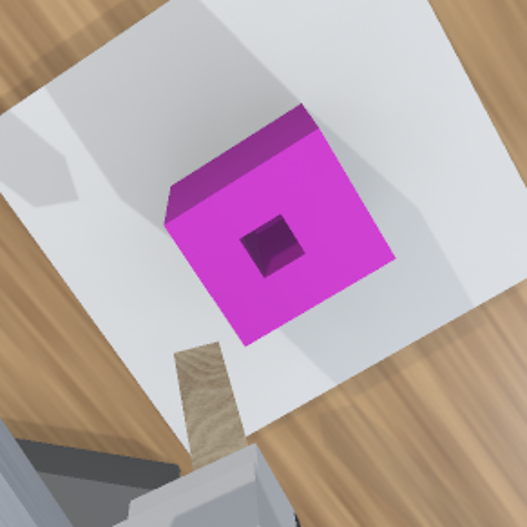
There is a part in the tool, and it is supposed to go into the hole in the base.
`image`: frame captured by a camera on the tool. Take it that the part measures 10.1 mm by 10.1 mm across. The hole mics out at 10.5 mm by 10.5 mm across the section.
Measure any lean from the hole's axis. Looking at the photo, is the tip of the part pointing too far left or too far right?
It's pointing too far left.
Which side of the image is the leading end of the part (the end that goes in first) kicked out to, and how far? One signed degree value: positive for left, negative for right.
6°
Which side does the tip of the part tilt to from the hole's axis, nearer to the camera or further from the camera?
nearer
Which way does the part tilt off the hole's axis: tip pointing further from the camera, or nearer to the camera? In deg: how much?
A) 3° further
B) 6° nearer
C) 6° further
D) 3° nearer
D
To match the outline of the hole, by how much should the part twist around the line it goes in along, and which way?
Anticlockwise, 19°.
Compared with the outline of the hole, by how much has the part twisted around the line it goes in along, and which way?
Clockwise, 19°.
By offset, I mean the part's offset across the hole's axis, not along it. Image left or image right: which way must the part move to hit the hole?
Image right
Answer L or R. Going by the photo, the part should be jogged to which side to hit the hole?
R
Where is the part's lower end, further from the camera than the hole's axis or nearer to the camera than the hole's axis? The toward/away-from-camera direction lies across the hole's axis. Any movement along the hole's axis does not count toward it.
further
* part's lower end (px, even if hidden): x=201, y=366
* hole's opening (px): x=272, y=246
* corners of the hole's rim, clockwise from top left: x=239, y=239, x=280, y=213, x=305, y=253, x=264, y=278
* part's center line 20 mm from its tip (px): x=211, y=409
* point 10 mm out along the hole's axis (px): x=275, y=259
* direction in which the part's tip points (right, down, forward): [-0.10, -0.38, 0.92]
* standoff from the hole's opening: 8.1 mm
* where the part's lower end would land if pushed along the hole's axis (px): x=201, y=352
